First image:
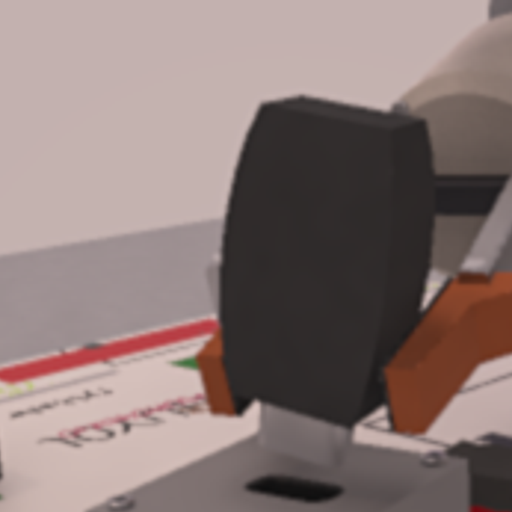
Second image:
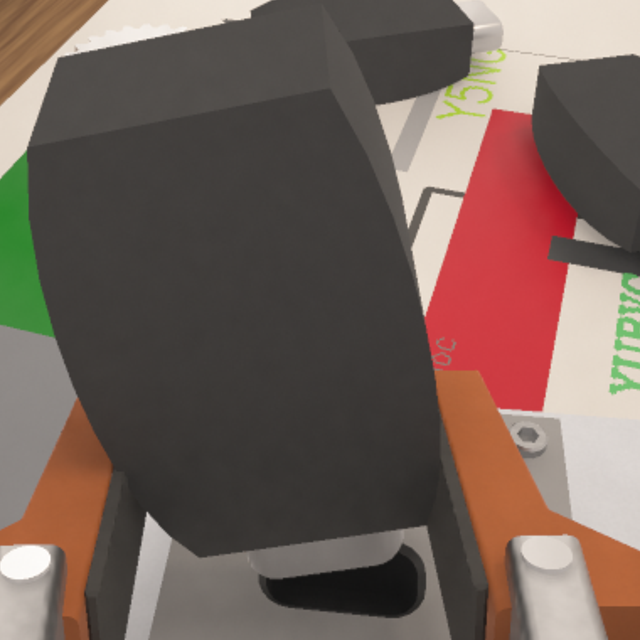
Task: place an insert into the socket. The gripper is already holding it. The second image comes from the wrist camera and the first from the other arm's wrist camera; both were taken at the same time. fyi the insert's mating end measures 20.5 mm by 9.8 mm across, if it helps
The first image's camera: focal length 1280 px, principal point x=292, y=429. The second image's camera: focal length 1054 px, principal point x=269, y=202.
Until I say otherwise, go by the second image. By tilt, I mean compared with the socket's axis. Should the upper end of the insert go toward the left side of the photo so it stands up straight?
No

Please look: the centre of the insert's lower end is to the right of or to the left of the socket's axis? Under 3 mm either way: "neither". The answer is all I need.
neither

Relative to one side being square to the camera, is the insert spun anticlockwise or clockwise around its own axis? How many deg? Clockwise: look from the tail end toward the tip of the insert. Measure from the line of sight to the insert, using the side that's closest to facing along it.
clockwise, 11.6 degrees

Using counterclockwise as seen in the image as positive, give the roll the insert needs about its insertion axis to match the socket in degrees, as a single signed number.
-7.6

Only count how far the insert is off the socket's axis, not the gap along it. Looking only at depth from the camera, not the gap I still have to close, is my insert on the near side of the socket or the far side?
It's on the near side.
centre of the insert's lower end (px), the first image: x=303, y=449
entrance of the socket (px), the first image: x=294, y=488
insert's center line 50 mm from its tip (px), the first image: x=331, y=220
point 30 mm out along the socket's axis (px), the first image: x=285, y=352
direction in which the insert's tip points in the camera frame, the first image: [-0.10, 0.91, 0.40]
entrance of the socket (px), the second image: x=342, y=573
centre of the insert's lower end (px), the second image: x=325, y=541
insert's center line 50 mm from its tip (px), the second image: x=236, y=247
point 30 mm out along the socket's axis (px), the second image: x=346, y=425
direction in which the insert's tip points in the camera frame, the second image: [0.22, 0.79, 0.57]
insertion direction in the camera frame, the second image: [0.02, 0.80, 0.60]
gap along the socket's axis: 8.7 mm
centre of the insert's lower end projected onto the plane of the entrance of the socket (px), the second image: x=325, y=580
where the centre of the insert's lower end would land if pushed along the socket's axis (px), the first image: x=305, y=488

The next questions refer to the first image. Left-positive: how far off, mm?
-2.6 mm

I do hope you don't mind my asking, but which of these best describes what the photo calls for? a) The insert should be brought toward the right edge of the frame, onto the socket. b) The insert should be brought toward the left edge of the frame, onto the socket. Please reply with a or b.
b
